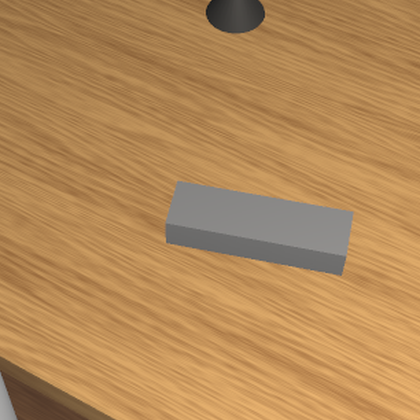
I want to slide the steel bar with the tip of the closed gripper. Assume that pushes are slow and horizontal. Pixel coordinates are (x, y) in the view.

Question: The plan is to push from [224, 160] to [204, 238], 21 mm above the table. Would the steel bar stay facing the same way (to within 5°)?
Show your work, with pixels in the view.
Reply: In the view, it goes mostly down.
The center of mass is at [258, 227]. Projected to the push's height, it's at [259, 220].
The push's line passes left of the center of mass.
Pushing down, left of the center of mass, turns it counterclockwise.
Answer: No.
